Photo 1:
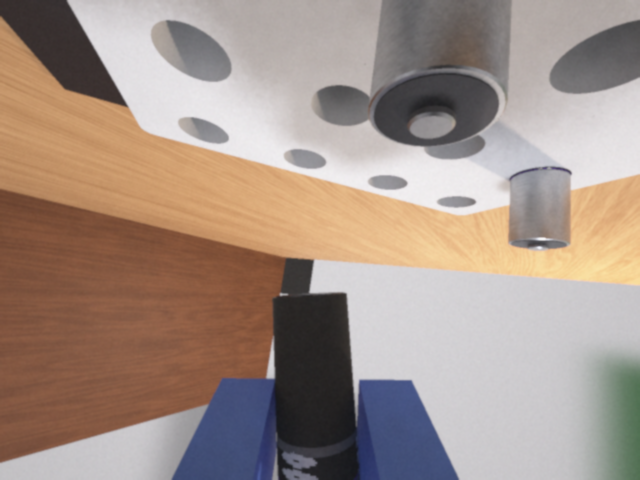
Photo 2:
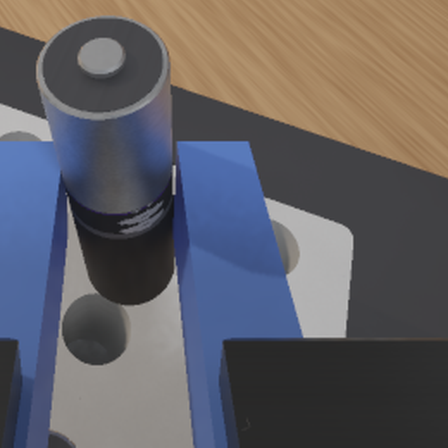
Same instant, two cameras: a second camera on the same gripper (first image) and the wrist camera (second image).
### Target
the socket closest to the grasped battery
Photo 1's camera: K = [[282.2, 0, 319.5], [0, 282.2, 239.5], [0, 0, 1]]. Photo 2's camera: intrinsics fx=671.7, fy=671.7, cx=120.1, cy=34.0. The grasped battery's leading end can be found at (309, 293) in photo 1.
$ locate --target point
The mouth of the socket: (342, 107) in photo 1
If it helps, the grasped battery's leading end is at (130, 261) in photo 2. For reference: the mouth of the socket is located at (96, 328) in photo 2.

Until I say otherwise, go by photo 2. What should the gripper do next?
Swing the grasped battery's rear end 11° to the right and 4° further from the camera, pivoting on its leading end. Move the grasped battery 2.3 mm to the left and 3.8 mm further from the camera. Then slide it straight in.

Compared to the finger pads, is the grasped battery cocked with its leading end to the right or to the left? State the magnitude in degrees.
Right, 4°

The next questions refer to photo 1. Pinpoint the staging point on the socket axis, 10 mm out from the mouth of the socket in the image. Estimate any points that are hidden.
(336, 147)

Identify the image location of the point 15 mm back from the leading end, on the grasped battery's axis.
(314, 376)

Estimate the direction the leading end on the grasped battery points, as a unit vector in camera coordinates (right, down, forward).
[-0.06, -0.98, 0.16]

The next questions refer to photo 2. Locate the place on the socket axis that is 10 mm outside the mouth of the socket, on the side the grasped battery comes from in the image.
(101, 310)

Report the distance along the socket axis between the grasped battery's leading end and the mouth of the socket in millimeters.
42.8 mm

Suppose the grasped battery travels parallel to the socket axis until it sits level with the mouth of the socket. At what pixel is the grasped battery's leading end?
(101, 349)

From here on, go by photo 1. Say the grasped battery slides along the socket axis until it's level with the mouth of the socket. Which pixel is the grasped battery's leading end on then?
(338, 94)

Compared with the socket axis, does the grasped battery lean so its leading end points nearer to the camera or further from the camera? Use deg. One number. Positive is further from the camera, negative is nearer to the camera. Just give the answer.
1
